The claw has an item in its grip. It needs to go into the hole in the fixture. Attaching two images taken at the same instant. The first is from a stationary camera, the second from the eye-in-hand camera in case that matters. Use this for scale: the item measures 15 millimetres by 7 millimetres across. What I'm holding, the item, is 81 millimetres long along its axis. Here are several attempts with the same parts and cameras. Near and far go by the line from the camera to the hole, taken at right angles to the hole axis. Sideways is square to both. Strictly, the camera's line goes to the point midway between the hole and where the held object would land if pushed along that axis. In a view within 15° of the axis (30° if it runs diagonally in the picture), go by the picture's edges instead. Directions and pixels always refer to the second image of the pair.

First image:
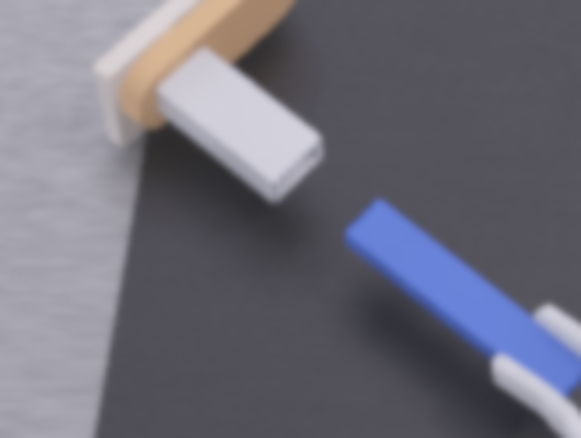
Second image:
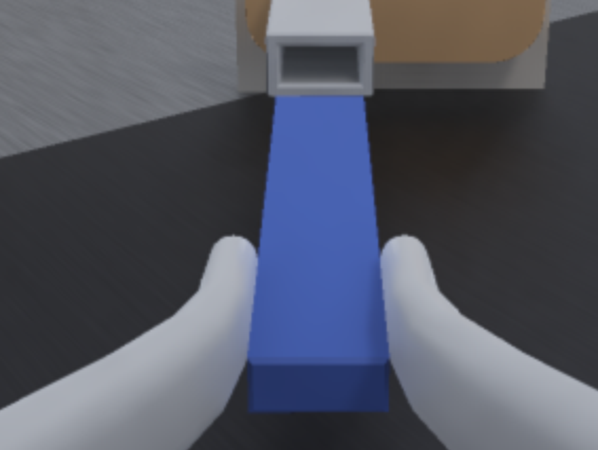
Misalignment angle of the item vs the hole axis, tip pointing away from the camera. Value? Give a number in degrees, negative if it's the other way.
0.0
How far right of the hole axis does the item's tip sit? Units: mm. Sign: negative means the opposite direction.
0
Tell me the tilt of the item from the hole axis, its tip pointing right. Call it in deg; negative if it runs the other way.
0.0
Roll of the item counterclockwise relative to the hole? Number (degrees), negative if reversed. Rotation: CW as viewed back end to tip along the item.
0.0
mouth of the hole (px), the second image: (320,65)
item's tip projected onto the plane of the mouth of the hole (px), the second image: (320,65)

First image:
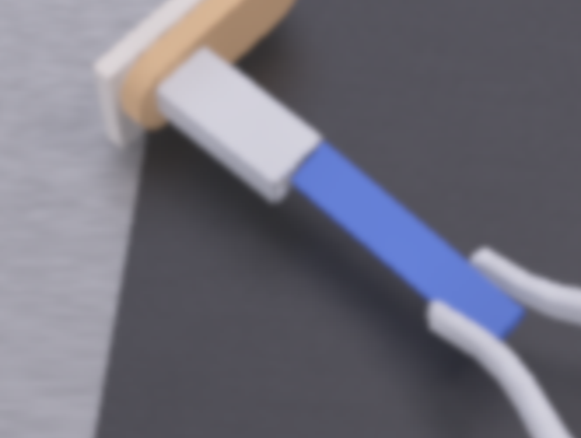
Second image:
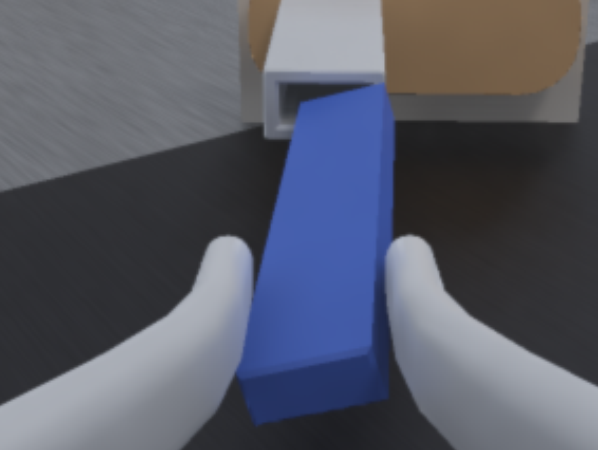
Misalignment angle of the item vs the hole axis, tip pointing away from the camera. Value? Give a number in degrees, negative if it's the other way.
-0.4
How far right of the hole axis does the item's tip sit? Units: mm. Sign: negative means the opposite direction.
4
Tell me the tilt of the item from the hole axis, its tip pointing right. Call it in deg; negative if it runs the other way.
2.0
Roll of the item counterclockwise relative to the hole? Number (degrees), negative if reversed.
15.8
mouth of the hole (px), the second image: (323,106)
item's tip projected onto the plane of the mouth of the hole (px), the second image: (347,109)

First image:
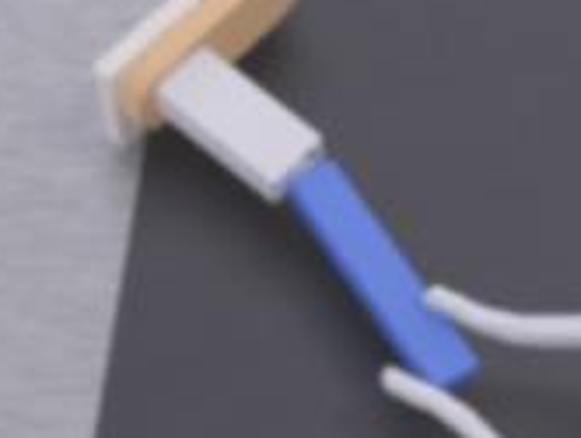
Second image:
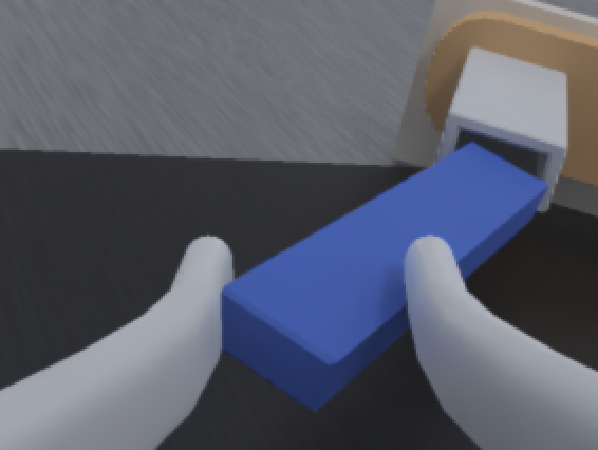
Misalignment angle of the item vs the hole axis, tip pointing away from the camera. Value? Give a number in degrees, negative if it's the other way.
3.8
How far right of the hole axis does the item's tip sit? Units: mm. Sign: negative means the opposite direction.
1
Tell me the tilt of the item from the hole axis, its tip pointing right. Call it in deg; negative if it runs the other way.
15.7
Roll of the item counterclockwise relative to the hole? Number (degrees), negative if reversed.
-7.9
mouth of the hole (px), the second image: (497,163)
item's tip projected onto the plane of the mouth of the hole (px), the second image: (503,174)

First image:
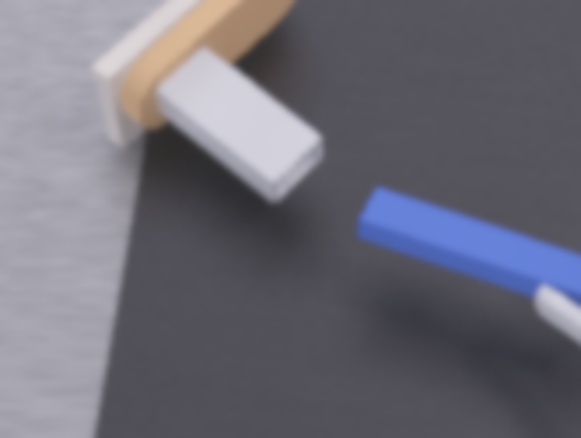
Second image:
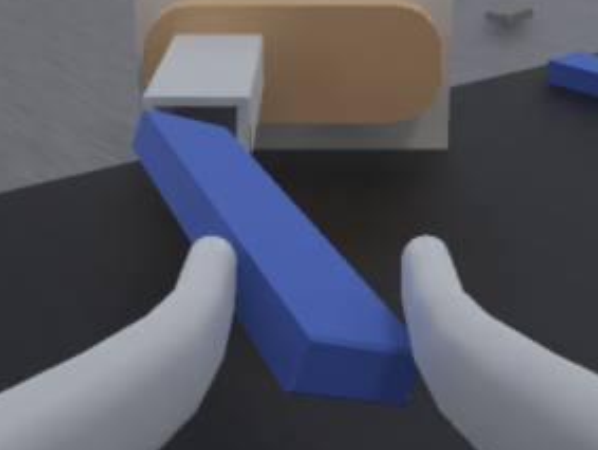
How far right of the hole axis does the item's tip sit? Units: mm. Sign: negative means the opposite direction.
-3
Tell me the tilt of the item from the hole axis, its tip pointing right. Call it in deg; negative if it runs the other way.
-19.4
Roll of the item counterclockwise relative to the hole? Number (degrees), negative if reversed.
-20.2
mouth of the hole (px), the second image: (197,127)
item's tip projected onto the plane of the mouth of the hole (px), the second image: (195,89)
